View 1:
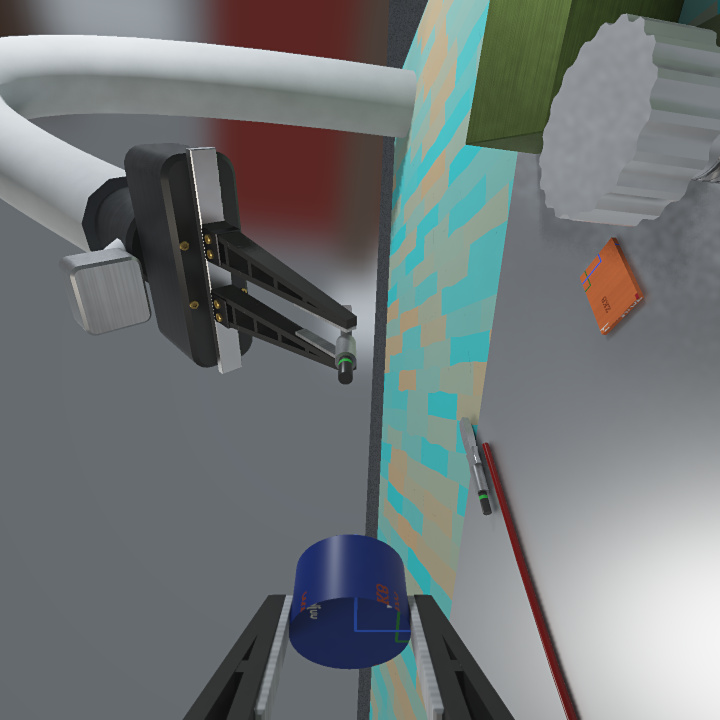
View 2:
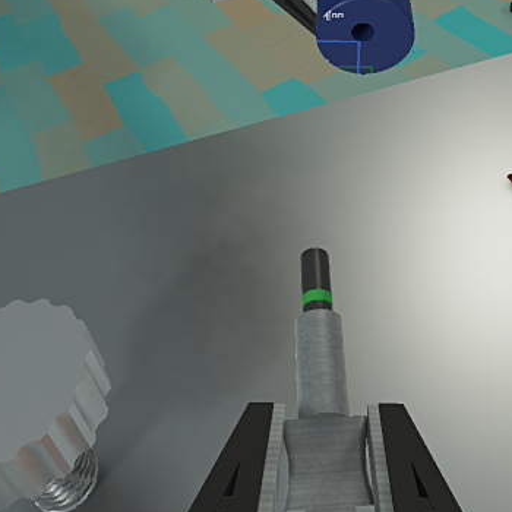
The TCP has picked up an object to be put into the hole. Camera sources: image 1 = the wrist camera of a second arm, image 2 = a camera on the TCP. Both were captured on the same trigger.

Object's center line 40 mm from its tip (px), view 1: (346, 334)
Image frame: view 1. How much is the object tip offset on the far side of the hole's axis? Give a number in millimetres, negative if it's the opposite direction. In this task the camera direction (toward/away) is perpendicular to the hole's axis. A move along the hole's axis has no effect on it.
-11.6
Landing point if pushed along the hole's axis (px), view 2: (318, 31)
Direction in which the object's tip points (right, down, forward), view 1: [0.02, 0.43, -0.90]
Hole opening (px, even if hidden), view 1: (342, 568)
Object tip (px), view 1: (345, 378)
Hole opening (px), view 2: (362, 32)
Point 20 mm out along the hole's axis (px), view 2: (365, 83)
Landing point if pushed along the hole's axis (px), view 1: (340, 535)
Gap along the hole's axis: 68.7 mm
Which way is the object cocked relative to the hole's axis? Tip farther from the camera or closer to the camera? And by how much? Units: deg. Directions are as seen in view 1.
Closer, 4°
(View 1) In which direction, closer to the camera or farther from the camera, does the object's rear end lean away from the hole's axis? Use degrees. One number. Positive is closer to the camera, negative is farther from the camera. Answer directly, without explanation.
-4
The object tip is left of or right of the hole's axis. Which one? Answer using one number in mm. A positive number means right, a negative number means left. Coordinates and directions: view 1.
-0.6
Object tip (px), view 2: (314, 255)
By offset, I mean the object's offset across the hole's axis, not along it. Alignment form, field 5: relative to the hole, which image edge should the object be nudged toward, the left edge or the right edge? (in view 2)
Right edge
